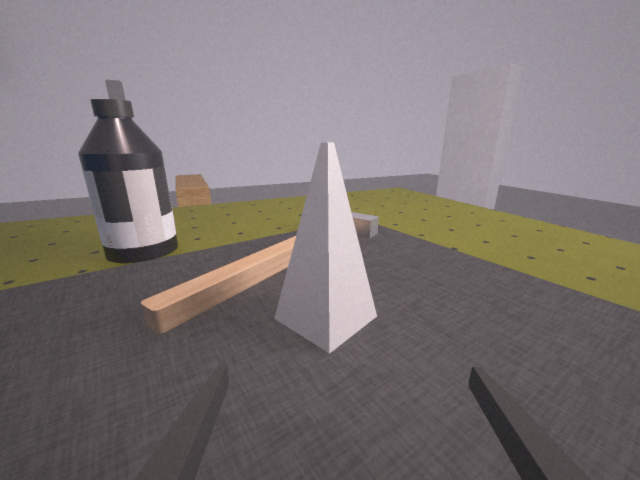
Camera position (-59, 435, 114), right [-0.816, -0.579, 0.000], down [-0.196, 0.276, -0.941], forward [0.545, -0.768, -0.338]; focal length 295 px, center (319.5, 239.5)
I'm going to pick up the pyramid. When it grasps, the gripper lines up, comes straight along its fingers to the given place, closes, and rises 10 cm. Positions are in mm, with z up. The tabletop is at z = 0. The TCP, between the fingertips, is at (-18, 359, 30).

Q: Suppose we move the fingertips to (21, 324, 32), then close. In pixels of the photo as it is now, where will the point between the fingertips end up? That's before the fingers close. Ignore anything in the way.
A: (317, 297)

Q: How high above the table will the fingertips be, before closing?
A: 32 mm

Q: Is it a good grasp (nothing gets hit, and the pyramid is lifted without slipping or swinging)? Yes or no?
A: No

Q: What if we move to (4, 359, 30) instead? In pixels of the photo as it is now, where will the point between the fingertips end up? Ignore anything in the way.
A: (301, 350)

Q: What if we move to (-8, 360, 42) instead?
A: (326, 339)

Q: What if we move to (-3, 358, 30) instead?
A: (318, 355)

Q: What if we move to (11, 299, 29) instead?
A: (357, 289)

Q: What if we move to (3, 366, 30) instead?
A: (292, 362)

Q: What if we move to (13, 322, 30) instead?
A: (332, 303)

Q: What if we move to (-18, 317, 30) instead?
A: (393, 319)
